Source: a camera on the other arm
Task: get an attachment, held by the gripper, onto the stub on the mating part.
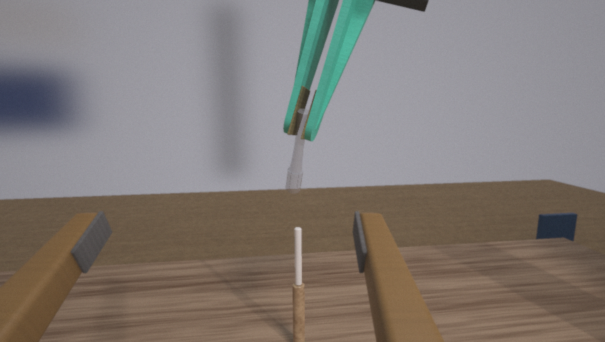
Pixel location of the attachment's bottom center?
[292, 189]
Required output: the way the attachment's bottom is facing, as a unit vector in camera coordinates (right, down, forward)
[-0.13, 0.82, 0.55]
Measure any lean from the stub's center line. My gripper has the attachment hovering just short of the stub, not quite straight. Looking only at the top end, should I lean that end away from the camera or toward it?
Away from the camera.
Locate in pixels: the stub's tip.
[297, 228]
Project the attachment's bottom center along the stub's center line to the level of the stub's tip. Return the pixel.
[293, 227]
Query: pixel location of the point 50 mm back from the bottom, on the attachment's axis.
[301, 126]
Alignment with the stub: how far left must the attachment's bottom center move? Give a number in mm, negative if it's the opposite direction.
-3.3
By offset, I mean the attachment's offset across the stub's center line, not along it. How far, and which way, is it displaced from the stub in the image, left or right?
3.3 mm left
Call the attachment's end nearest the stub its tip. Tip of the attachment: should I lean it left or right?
Right.
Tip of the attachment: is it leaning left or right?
Left.
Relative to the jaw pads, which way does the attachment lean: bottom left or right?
right
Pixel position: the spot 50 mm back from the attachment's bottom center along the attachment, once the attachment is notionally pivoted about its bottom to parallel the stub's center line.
[292, 118]
